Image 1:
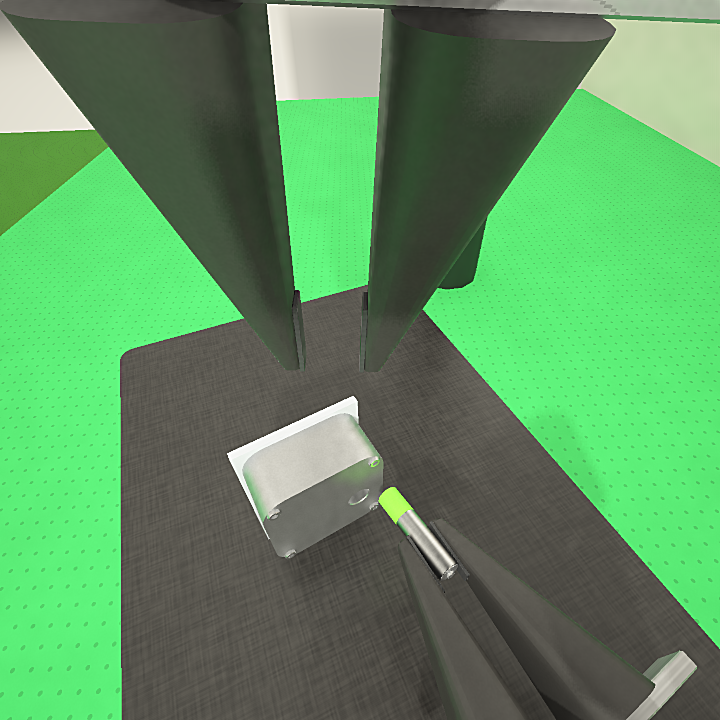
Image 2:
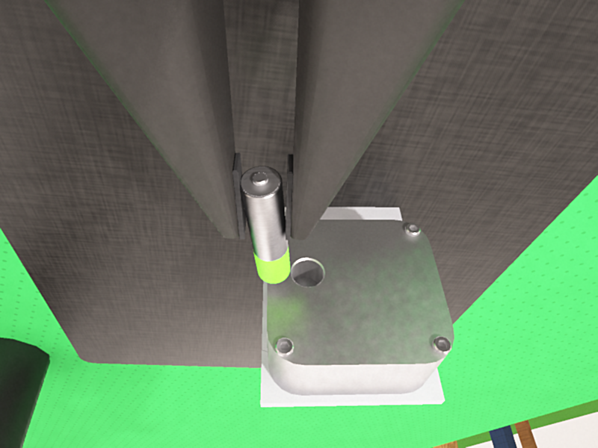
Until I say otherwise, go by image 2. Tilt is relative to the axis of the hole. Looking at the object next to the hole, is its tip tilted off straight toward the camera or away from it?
Its tip is tilted off away from the camera.

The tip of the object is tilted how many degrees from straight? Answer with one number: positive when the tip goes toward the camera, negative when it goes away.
-4°

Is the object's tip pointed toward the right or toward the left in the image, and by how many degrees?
Toward the right, 4°

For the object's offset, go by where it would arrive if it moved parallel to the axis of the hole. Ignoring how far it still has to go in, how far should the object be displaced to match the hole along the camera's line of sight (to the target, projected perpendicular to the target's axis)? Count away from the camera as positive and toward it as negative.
+4 mm

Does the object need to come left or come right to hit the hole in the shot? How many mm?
Right, 11 mm

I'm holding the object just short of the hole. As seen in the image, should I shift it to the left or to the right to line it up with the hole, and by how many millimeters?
To the right, 11 mm

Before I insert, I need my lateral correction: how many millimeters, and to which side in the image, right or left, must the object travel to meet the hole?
11 mm, right
